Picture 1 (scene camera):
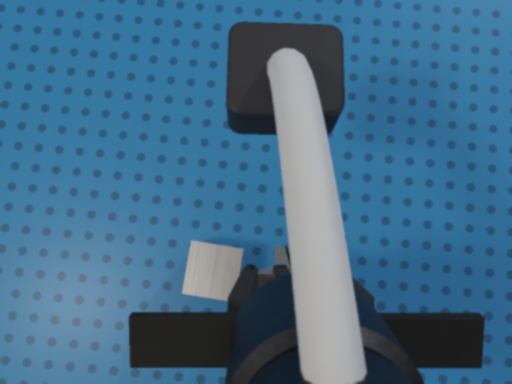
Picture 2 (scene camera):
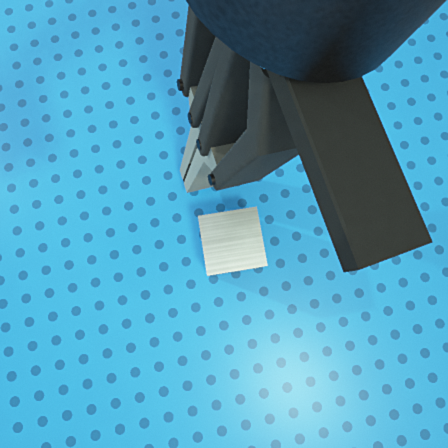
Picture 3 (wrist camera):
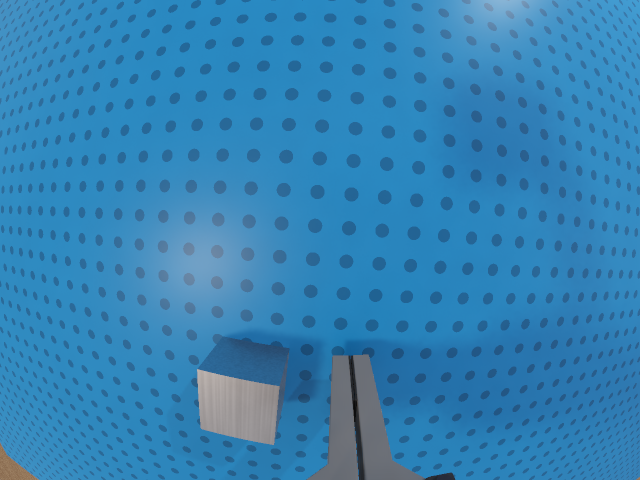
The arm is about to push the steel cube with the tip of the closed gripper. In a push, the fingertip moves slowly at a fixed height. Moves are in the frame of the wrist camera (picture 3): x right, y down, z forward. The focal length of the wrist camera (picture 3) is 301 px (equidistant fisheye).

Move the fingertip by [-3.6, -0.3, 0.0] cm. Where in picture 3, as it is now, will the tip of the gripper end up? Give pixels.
[260, 361]

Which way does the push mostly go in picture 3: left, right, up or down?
left

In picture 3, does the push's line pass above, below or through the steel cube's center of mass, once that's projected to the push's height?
Above it

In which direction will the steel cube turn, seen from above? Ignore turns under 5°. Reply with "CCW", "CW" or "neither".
CCW
